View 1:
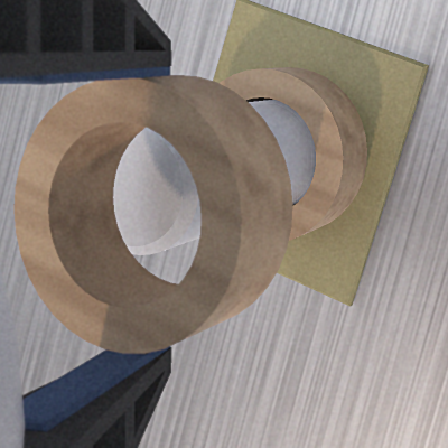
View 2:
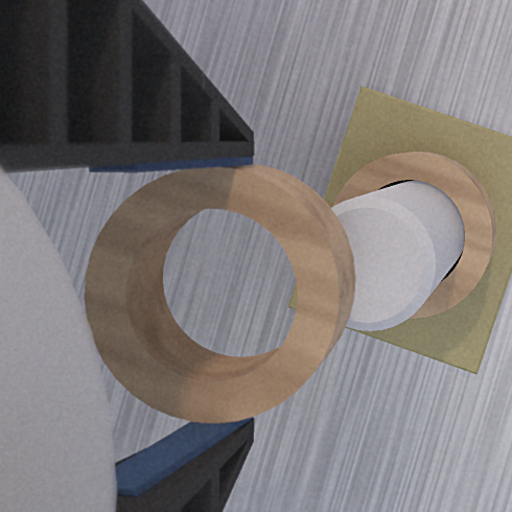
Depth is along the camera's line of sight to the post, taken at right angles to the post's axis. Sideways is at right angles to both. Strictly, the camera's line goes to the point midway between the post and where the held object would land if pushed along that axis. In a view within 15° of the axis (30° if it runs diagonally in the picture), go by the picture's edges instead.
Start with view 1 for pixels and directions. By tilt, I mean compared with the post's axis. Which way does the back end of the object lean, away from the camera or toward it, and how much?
Away from the camera, 2 degrees.
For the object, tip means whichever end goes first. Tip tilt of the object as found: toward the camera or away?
As found, the tip is tilted 2° toward the camera.
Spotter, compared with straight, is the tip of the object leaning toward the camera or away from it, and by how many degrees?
Toward the camera, 2°
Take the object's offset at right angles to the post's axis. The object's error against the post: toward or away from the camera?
Toward
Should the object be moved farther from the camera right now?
Yes
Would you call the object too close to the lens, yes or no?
Yes
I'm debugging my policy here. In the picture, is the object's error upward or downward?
Downward
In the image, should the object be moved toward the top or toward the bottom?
Top
